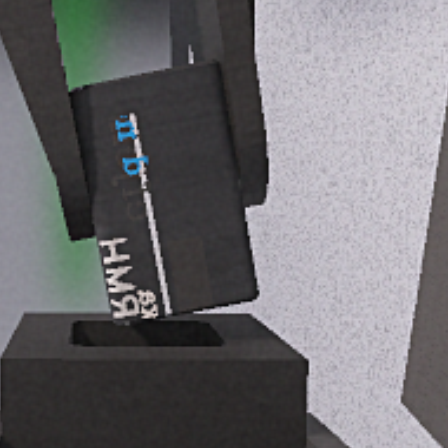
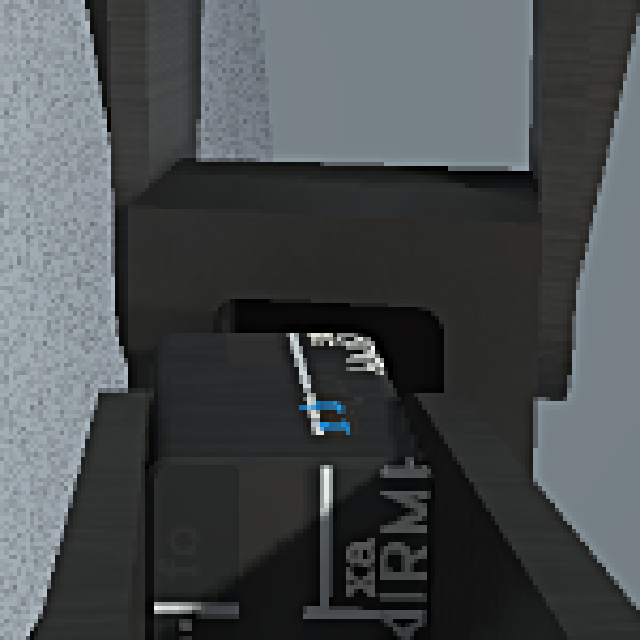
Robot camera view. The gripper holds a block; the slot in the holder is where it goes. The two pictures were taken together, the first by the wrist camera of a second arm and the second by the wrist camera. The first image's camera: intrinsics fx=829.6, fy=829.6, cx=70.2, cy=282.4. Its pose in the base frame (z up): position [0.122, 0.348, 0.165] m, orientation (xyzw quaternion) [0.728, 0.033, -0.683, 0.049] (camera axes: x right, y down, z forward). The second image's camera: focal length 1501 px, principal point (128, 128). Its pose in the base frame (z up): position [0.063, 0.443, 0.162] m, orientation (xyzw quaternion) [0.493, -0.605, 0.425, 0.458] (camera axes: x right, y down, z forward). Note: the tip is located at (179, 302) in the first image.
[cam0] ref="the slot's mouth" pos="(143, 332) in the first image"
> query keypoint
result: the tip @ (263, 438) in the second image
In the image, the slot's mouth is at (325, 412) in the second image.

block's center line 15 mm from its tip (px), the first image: (157, 181)
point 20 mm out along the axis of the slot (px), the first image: (145, 166)
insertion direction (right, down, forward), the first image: [0.00, 0.99, 0.12]
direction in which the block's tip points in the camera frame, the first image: [0.19, 0.97, 0.12]
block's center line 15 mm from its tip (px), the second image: (275, 516)
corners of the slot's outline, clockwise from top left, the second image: (213, 296), (445, 309), (439, 530), (213, 510)
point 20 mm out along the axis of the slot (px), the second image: (295, 515)
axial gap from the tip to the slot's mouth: 3.5 mm
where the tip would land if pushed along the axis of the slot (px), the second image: (269, 422)
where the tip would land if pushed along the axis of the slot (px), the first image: (179, 331)
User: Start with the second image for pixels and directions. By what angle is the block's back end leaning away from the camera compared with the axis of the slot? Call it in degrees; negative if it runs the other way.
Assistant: -4
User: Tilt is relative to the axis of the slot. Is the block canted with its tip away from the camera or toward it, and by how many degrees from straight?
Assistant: Tip away from the camera, 4°
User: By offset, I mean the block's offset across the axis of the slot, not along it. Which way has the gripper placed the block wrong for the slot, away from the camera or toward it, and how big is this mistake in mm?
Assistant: Away from the camera, 2.4 mm.
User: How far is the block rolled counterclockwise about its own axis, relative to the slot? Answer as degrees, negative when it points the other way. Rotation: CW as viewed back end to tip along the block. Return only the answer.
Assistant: 0
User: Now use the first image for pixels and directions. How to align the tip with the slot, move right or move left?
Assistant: left
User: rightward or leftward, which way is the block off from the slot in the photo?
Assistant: rightward
